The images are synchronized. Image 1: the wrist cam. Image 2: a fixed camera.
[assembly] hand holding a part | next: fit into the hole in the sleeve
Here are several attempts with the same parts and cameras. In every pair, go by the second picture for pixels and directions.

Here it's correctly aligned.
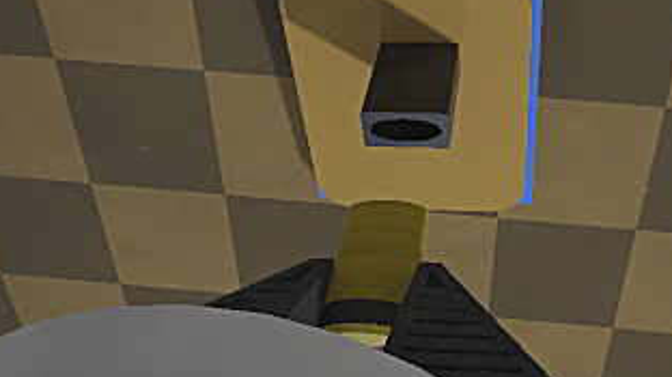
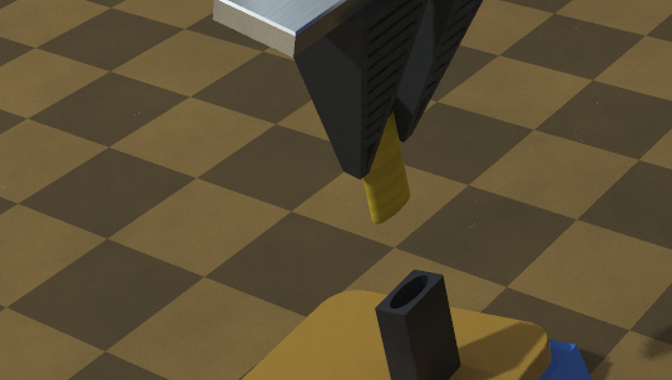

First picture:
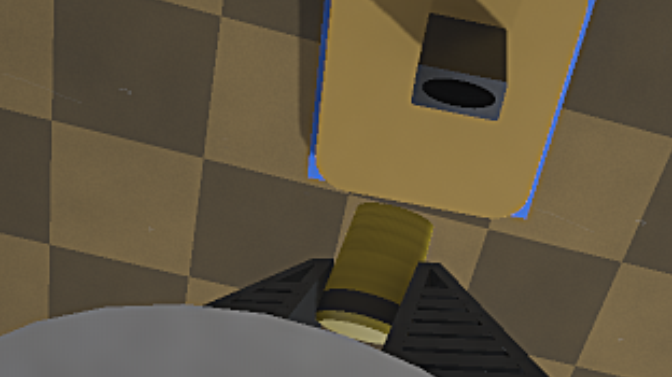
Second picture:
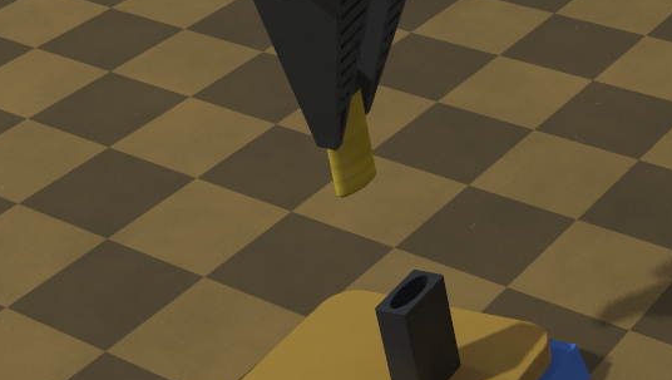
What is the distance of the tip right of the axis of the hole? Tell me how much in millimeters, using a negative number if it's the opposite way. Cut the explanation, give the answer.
-7
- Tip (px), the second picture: [357, 187]
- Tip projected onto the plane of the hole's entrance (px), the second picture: [375, 265]

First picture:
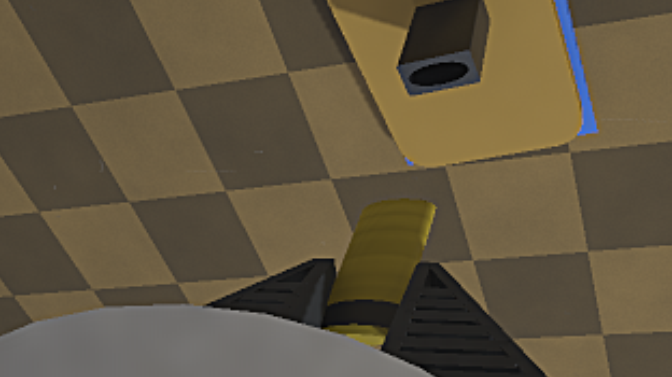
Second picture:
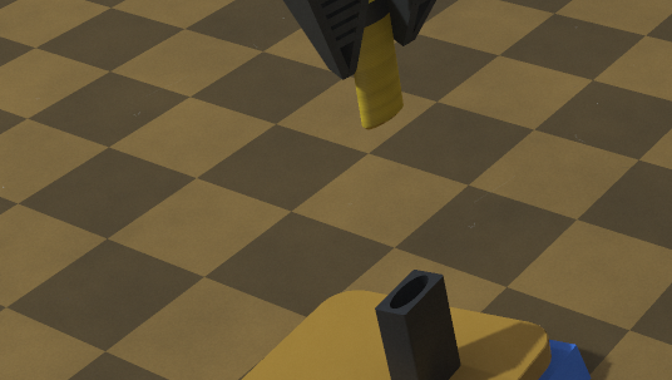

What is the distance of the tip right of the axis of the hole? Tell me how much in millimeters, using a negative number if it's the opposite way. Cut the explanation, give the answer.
+3
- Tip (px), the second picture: [383, 119]
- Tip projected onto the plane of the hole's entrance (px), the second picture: [420, 296]
